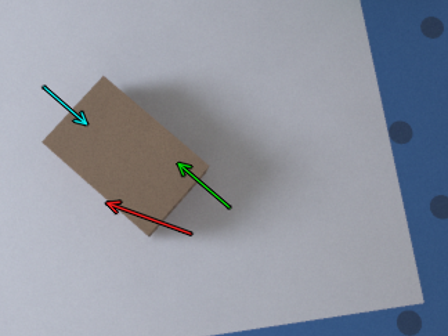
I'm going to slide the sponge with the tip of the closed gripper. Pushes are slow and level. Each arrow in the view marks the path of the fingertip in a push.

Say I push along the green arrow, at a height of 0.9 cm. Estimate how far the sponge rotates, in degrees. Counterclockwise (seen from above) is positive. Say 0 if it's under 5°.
15
